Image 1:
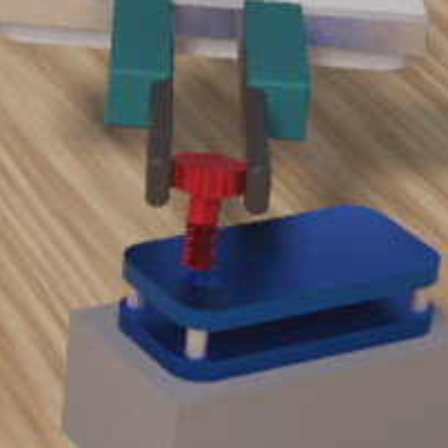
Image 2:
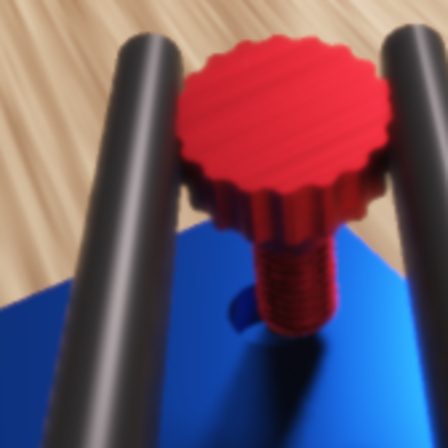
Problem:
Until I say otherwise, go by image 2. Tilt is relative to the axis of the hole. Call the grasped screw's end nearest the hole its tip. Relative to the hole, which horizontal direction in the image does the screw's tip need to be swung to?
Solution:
Left
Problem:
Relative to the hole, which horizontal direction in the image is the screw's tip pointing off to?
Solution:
Right
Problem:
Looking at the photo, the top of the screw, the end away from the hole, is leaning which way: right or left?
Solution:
left
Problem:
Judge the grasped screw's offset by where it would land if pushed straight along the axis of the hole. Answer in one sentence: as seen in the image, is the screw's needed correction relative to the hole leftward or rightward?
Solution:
Its needed correction is leftward.
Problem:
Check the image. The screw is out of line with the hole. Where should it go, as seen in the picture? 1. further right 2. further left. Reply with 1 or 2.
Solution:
2
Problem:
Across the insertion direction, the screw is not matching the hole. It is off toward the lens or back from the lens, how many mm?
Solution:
Toward the lens, 1.7 mm.
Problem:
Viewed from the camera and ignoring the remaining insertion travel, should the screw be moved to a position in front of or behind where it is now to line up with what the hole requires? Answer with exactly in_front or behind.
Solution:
behind
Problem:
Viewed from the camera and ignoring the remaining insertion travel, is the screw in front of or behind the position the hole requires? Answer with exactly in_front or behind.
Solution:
in_front
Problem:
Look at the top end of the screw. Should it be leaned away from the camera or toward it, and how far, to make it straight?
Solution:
Away from the camera, 10.0 degrees
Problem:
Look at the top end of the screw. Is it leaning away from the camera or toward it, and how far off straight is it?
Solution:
Toward the camera, 10.0 degrees
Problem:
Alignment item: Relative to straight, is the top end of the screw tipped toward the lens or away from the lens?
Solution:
The top end is tipped 10.0° toward the lens.
